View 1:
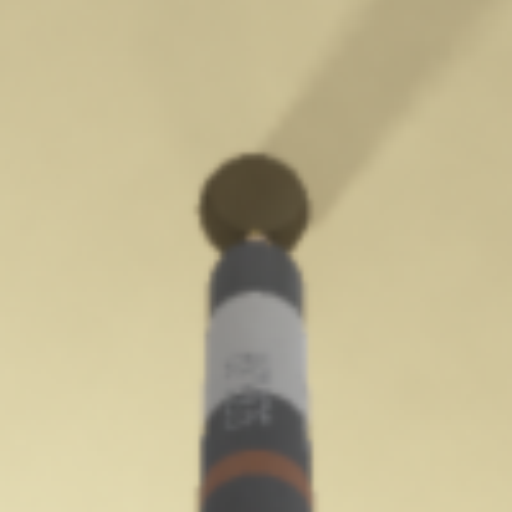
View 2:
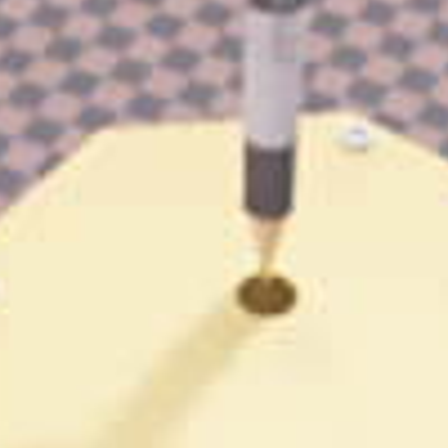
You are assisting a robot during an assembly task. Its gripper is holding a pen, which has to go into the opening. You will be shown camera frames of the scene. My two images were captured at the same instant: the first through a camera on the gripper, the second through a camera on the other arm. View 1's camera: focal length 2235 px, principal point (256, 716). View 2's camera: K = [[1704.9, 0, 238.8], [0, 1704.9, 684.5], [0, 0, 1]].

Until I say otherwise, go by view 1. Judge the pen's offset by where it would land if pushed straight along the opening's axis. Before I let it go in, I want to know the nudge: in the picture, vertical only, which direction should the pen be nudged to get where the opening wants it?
Up
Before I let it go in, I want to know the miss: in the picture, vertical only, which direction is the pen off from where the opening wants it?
Down
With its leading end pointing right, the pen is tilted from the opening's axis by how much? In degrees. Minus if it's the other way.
-1.2
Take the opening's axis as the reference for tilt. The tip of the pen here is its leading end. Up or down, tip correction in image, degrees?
Down 11.9°
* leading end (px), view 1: (255, 236)
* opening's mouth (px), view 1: (253, 210)
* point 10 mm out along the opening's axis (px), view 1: (251, 224)
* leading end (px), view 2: (265, 278)
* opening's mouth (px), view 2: (267, 294)
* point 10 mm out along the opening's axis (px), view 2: (271, 250)
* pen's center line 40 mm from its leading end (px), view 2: (274, 53)
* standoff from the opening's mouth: 1.4 mm
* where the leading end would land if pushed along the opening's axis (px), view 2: (264, 284)
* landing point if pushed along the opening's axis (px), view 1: (256, 234)
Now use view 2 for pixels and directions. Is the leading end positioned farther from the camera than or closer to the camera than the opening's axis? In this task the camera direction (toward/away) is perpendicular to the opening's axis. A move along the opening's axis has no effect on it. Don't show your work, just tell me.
farther
